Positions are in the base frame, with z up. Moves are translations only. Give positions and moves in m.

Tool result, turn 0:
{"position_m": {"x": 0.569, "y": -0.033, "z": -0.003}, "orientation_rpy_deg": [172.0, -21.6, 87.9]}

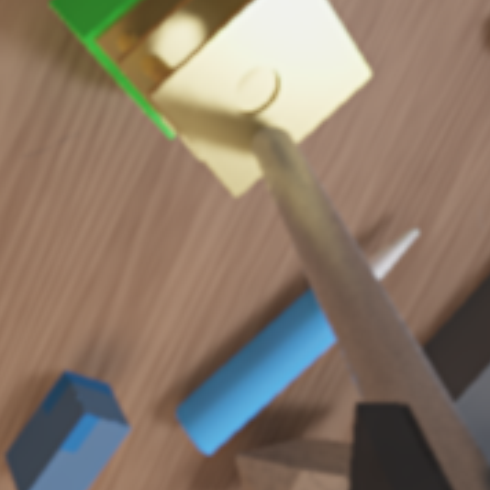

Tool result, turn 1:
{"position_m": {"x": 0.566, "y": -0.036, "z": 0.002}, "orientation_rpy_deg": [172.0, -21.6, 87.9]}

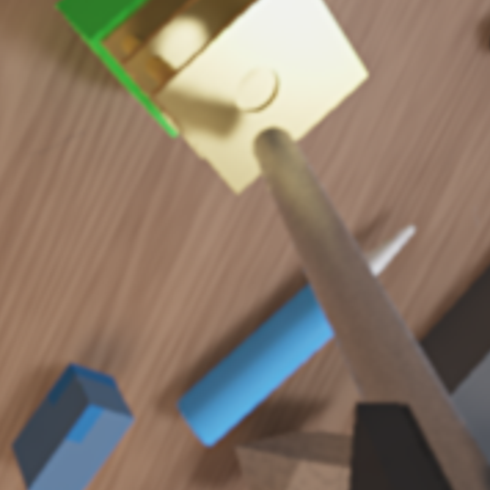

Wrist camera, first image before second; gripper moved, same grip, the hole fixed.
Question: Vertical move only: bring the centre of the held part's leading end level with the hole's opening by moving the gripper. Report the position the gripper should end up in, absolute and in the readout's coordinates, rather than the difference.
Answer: {"x": 0.566, "y": -0.036, "z": -0.006}
